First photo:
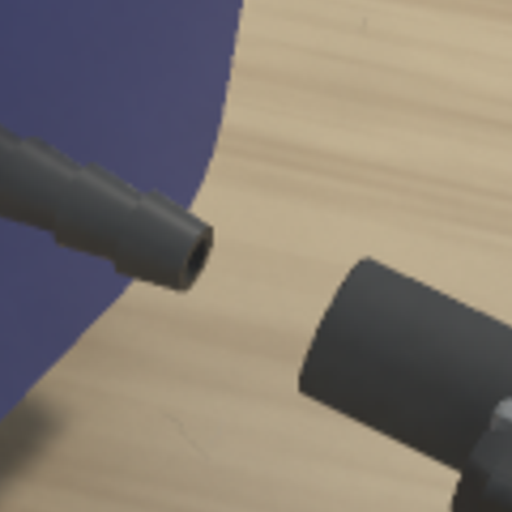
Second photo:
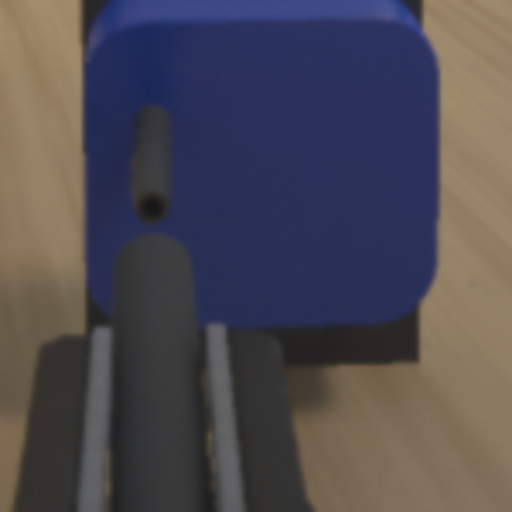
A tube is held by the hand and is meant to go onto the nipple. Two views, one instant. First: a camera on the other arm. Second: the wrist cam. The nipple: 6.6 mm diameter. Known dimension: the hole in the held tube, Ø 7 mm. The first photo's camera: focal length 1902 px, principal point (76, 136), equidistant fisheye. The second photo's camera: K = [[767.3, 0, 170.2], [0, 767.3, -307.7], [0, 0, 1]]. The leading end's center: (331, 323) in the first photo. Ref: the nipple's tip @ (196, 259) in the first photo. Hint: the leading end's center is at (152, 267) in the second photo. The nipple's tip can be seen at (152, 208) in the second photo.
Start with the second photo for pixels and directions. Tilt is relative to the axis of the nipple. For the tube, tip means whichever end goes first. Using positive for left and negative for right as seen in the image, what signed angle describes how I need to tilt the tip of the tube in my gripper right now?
-2.1°
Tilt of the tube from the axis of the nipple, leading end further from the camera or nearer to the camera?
nearer
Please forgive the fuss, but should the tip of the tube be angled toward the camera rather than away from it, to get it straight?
No
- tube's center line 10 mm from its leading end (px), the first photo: (460, 387)
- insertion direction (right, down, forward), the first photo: [-0.85, -0.38, 0.37]
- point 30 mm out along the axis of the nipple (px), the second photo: (152, 408)
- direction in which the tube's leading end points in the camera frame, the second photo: [-0.06, -0.12, 0.99]
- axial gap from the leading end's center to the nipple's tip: 10.8 mm
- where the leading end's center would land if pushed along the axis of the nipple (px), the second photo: (152, 209)
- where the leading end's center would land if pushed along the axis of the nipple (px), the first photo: (196, 260)
